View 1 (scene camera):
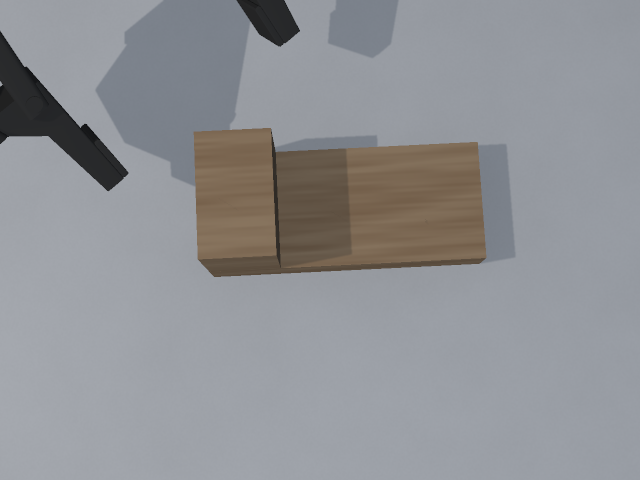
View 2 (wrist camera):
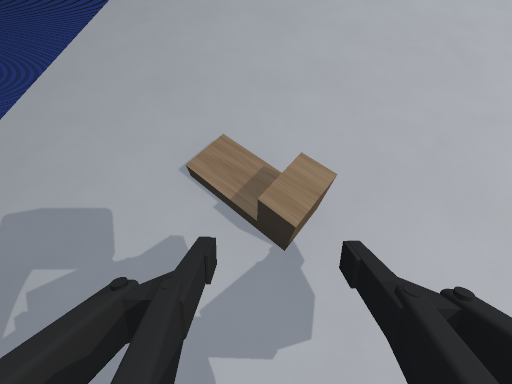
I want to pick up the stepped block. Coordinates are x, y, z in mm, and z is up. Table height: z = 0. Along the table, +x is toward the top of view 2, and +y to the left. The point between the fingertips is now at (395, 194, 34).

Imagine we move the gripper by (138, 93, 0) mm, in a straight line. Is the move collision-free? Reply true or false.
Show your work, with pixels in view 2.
Path of the gripper's tip: (278, 252) to (149, 72)
Height above the table: 34 mm to 34 mm
After 21 mm, a finger hits the stepped block at (312, 206).
Answer: false
